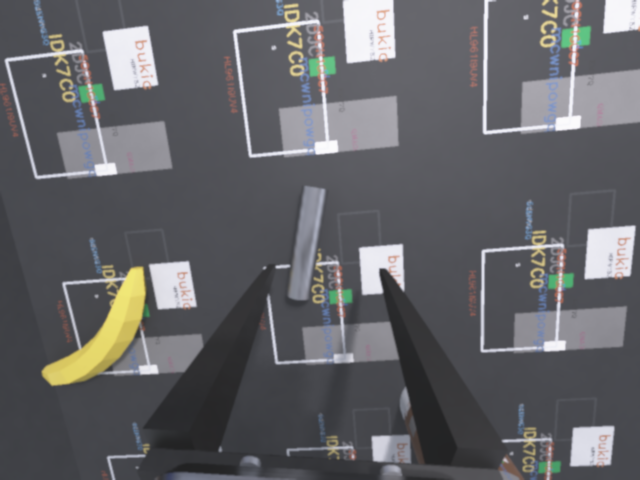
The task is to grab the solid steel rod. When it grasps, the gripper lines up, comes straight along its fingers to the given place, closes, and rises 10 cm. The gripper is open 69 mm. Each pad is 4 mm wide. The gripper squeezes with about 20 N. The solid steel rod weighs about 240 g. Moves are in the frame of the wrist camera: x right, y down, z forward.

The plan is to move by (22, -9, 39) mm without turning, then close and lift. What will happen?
A finger hits the solid steel rod on the way in.

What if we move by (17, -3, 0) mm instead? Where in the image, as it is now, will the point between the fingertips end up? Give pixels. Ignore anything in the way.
(351, 264)

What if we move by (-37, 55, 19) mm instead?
(276, 339)

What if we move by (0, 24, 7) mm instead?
(326, 301)

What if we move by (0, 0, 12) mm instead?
(326, 266)

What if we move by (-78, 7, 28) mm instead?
(225, 273)

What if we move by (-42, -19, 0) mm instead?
(264, 239)
